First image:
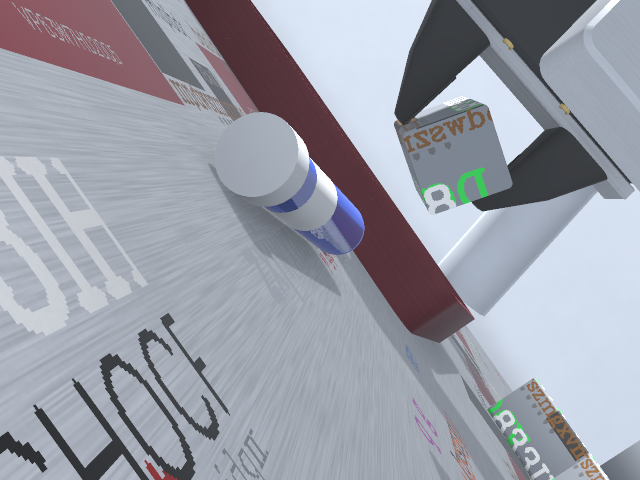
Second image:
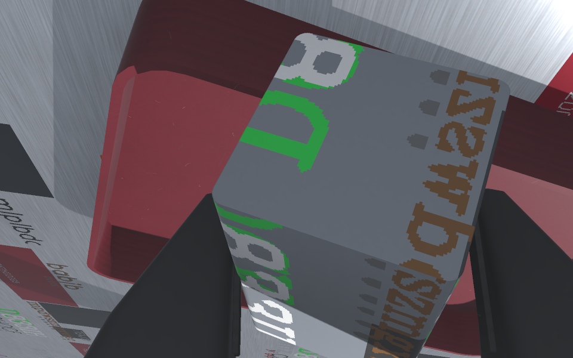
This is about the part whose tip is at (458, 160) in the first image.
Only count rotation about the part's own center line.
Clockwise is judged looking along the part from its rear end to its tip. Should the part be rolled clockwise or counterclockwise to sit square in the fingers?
Clockwise
